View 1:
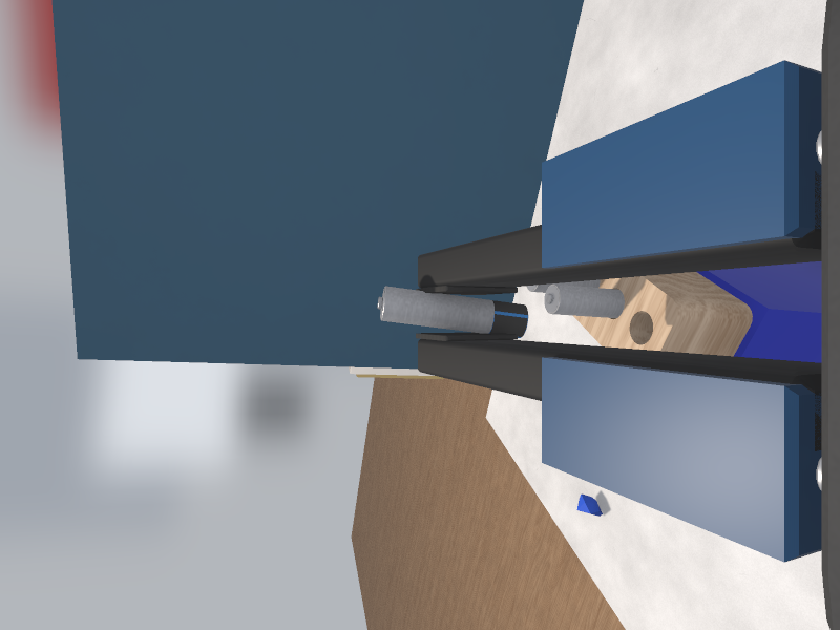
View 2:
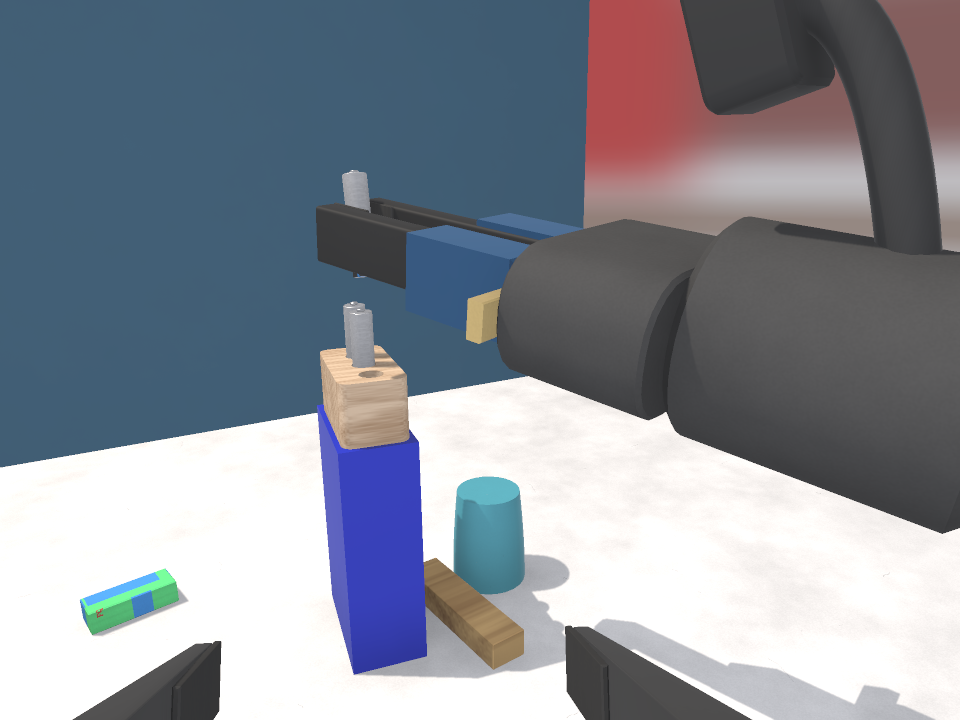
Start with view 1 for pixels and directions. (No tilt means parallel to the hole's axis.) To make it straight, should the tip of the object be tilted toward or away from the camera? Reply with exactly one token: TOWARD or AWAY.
AWAY
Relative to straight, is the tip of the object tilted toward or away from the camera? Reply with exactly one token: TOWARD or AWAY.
TOWARD
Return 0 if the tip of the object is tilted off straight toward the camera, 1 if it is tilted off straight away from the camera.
0
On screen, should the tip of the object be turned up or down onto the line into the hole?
up
